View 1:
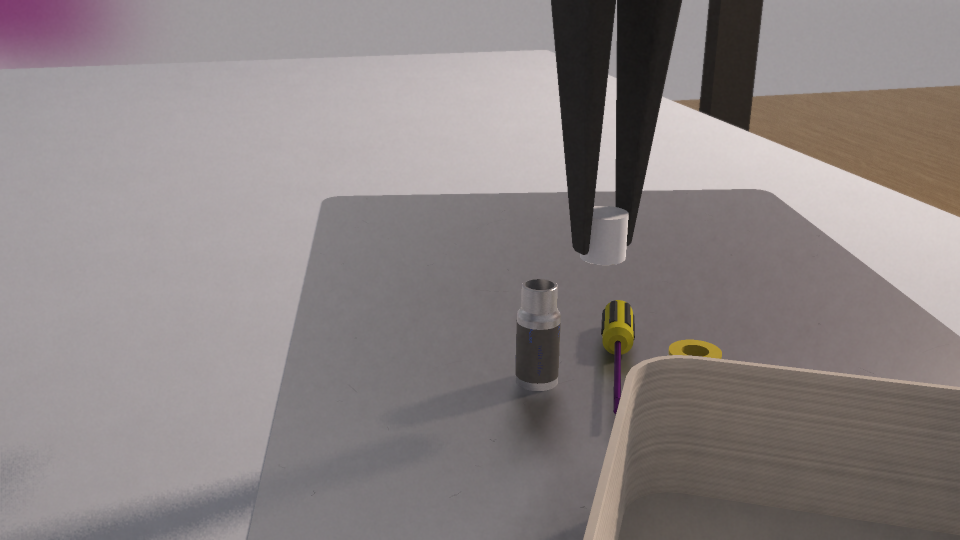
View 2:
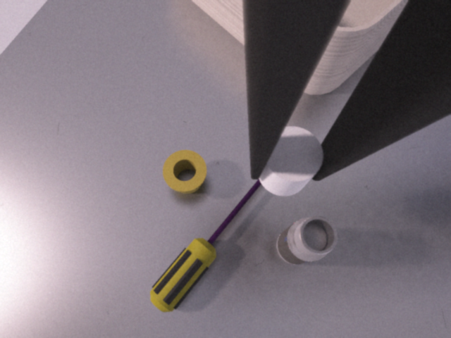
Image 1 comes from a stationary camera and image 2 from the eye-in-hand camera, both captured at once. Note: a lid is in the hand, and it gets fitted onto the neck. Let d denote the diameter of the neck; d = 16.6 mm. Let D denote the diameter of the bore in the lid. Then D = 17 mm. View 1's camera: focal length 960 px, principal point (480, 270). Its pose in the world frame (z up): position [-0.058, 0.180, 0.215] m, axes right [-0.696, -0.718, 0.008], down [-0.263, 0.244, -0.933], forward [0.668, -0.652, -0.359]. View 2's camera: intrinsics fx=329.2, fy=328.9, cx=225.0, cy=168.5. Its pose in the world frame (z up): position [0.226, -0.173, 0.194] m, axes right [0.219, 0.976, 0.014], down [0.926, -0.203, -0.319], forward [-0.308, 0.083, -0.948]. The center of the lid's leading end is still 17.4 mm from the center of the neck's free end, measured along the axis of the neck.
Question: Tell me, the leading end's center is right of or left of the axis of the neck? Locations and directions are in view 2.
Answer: Left
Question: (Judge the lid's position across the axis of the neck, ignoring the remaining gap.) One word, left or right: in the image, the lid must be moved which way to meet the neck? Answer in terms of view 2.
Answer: right
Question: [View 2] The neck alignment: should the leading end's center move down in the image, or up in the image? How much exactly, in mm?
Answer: 22.9 mm down
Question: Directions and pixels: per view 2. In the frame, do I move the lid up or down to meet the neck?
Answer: down
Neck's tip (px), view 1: (539, 284)
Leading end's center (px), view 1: (602, 257)
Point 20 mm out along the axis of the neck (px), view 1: (541, 243)
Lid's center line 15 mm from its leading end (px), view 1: (604, 225)
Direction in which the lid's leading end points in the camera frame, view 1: [-0.01, 0.93, 0.36]
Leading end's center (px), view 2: (282, 171)
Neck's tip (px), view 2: (318, 234)
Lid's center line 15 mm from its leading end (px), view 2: (290, 159)
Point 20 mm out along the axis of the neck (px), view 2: (333, 227)
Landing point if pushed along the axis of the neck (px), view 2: (275, 183)
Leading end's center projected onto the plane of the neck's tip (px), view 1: (600, 293)
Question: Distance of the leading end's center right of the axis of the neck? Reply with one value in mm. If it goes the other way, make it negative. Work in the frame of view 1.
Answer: 27.8
